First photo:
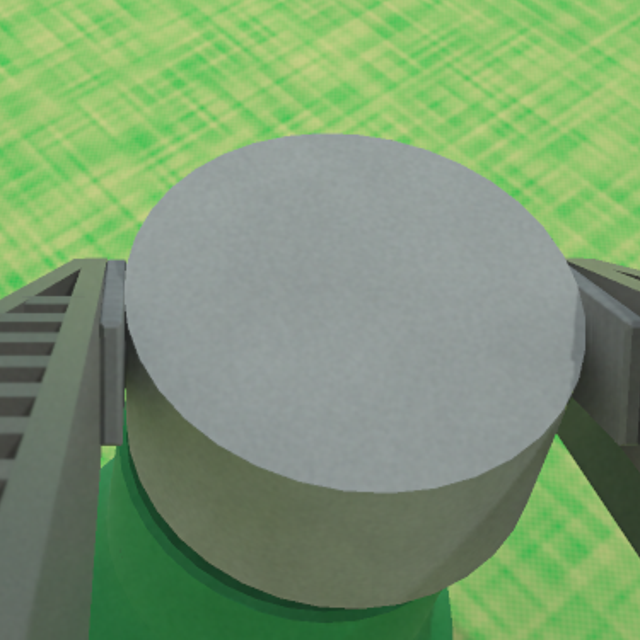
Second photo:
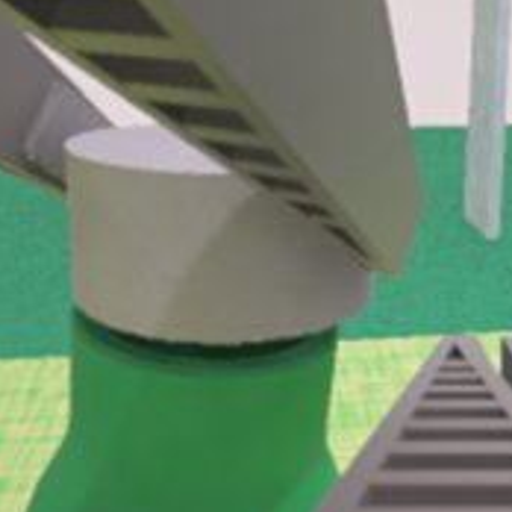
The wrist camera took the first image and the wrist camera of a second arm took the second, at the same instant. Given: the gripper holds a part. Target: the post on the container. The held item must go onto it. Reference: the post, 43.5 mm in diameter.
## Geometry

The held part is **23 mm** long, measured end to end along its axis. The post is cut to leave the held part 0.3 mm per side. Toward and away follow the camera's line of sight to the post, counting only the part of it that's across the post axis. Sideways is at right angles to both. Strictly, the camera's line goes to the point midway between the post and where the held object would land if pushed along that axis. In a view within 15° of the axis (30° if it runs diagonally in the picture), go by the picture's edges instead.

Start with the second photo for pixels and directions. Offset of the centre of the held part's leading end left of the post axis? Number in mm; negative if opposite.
-2.6

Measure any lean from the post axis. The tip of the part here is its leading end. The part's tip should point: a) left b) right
a

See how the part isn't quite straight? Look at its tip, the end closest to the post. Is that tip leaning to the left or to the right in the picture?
Right

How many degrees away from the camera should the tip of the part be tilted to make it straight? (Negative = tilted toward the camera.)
3.2°

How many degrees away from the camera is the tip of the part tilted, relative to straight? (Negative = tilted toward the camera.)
-3.2°

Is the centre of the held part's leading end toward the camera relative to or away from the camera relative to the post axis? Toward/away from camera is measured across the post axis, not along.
Toward

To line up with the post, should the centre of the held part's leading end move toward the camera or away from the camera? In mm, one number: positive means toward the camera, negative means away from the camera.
-0.8
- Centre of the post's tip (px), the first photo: [300, 443]
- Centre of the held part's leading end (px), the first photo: [328, 415]
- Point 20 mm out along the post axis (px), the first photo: [334, 341]
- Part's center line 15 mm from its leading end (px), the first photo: [342, 338]
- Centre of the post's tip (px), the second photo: [210, 310]
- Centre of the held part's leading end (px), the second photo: [227, 287]
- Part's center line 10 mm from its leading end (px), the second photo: [227, 227]
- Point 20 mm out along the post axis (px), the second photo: [218, 193]
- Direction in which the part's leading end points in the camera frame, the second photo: [-0.05, 0.96, 0.29]
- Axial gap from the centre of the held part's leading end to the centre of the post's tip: 4.7 mm
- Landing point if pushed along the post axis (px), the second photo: [225, 313]
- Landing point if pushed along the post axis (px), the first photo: [320, 438]
